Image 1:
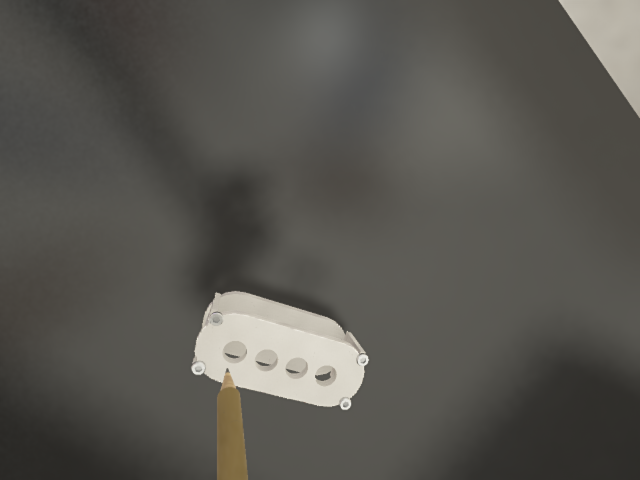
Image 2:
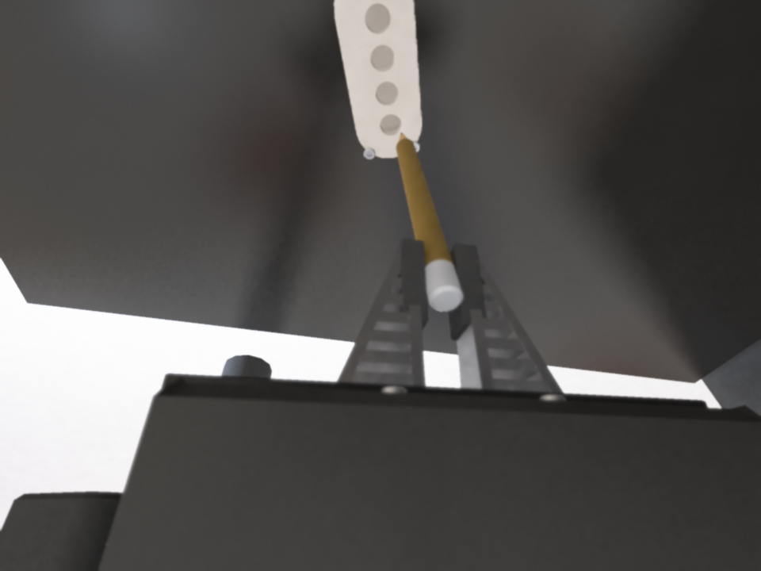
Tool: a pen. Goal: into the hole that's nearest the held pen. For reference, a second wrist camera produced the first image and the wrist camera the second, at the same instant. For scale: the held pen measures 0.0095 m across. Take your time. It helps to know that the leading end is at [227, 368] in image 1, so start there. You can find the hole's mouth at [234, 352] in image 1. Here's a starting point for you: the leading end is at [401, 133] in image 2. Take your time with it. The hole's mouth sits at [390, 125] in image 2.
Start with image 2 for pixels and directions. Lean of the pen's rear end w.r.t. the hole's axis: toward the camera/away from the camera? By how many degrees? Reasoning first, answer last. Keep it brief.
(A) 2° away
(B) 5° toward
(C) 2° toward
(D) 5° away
Leading end at [401, 133]
50 mm back along its center line: [411, 169]
If it were straight, that would be at [408, 178]
The difference has a component of 8.2 px toward the camera
At about 1.99 px/mm, that's 8.2 / 1.99 = 4.1 mm
Its rear end leans asin(4.1 / 50) = 5° that way, so its leading end points away from the camera
=> B
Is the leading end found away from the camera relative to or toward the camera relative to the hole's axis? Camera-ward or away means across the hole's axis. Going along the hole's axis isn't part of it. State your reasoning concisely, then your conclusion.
Image 2: leading end at [401, 133], hole at [390, 125]
Image 1: leading end at [227, 368], hole at [234, 352]
Let g be the gap along the axis, d the offset away from image 2's camera, and s the offset to the right in image 2
s ≈ 5.2 mm
In image 2 it looks 4.7 mm out along the axis: 0.38 g + 0.92 d - 0.03 s = 4.7
In image 1 it looks 7.7 mm out along the axis: 0.43 g - 0.24 d + 0.87 s = 7.7
Solving: g = 8.4 mm, d = 1.8 mm
=> Away
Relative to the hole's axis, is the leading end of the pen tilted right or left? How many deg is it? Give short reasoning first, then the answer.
Leading end at [401, 133]
50 mm back along its center line: [411, 169]
If it were straight, that would be at [408, 178]
The difference has a component of 4.0 px right
At about 2.21 px/mm, that's 4.0 / 2.21 = 1.8 mm
Its rear end leans asin(1.8 / 50) = 2° that way, so its leading end points left
=> Left, 2°
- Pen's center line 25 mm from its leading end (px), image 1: [228, 400]
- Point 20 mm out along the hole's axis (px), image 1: [233, 371]
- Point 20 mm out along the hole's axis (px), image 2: [392, 140]
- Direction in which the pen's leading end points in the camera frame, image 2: [-0.05, -0.64, 0.77]
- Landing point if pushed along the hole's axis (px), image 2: [400, 126]
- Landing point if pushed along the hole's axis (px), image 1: [228, 360]
